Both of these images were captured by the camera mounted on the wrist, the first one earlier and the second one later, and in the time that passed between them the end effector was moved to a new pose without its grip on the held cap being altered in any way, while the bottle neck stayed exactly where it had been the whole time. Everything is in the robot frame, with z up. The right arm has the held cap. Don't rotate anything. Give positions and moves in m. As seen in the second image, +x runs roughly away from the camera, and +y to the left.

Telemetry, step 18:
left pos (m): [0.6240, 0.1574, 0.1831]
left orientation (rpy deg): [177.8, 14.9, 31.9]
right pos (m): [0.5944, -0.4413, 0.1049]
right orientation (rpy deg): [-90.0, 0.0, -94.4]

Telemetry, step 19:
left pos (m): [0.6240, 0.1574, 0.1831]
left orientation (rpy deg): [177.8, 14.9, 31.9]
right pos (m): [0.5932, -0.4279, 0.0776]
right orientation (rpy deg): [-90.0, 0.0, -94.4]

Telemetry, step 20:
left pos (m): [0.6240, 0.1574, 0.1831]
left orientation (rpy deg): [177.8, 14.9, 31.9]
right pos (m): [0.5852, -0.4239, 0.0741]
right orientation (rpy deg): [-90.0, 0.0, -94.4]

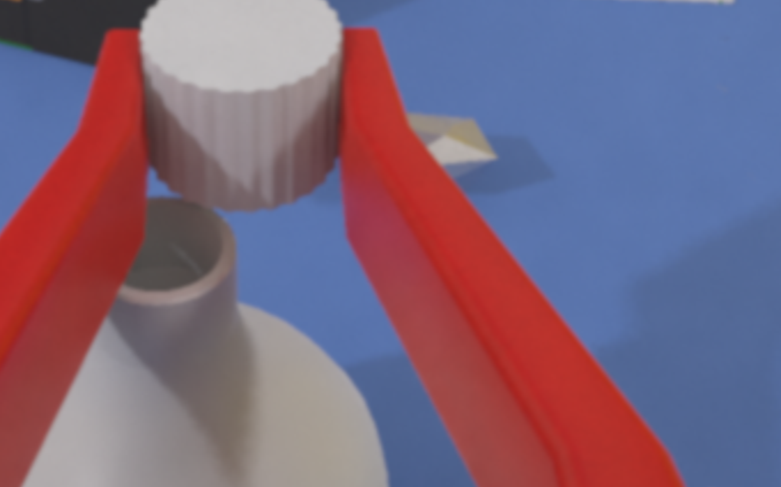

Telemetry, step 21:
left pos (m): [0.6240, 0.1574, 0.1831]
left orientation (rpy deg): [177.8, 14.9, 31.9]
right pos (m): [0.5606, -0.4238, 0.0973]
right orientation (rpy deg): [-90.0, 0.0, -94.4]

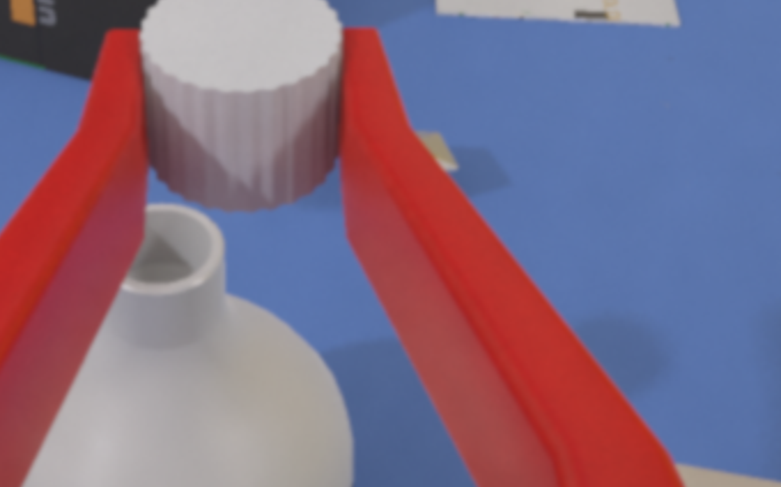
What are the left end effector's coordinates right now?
[0.6240, 0.1574, 0.1831]
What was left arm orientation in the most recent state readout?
[177.8, 14.9, 31.9]
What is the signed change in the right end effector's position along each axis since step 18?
[-0.0338, 0.0175, -0.0076]
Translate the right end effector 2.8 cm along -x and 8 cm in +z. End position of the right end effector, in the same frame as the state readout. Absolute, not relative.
[0.5326, -0.4238, 0.1773]
